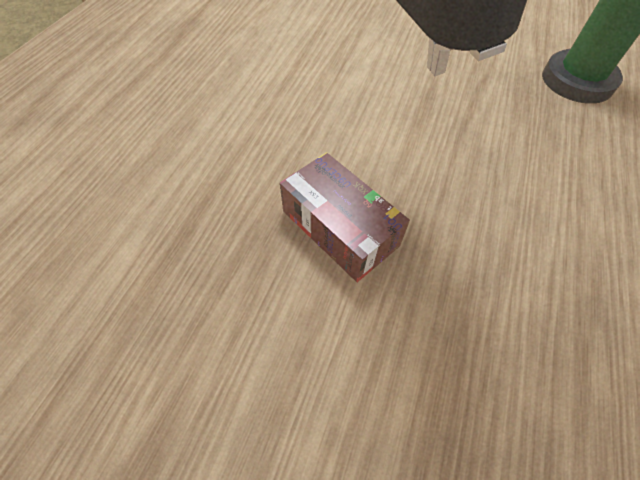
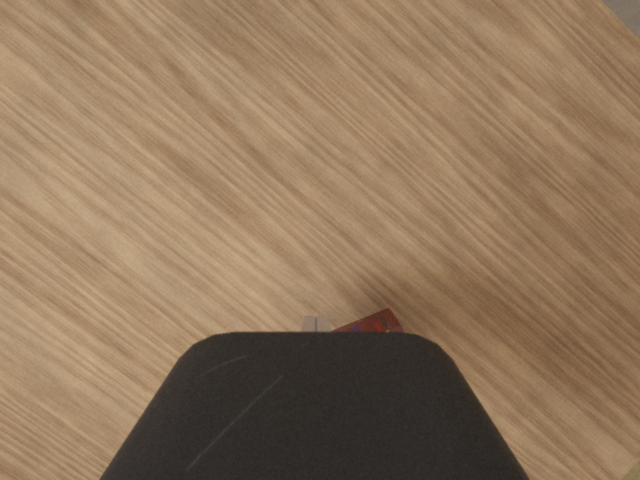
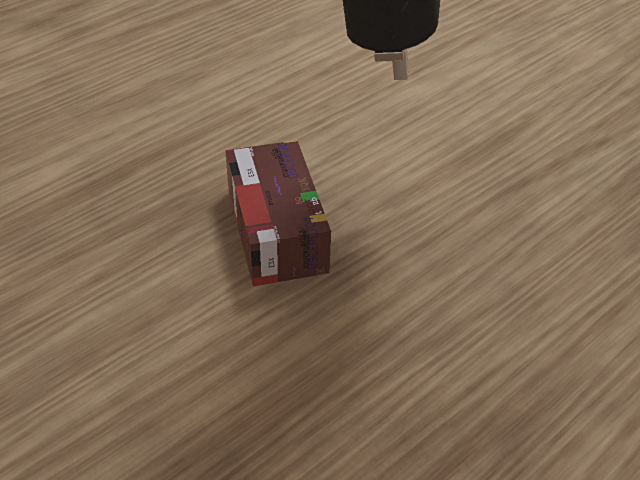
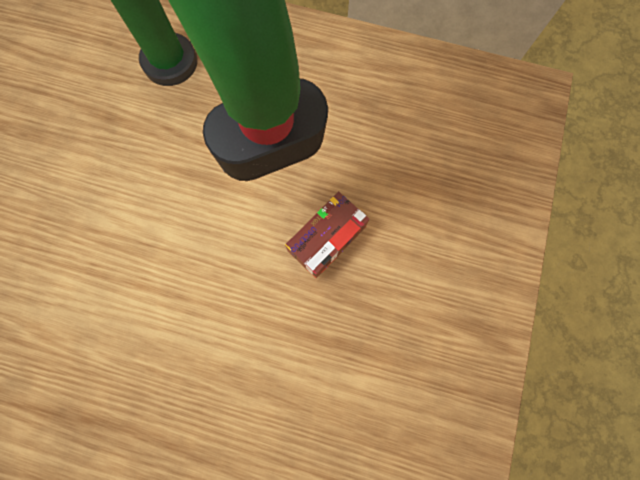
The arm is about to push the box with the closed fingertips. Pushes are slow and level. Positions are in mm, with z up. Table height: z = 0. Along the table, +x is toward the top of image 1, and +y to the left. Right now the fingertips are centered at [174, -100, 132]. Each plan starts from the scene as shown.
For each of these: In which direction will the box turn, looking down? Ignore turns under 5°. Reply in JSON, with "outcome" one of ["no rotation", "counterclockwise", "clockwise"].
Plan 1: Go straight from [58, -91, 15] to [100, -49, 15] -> {"outcome": "no rotation"}
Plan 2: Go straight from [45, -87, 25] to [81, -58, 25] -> {"outcome": "no rotation"}
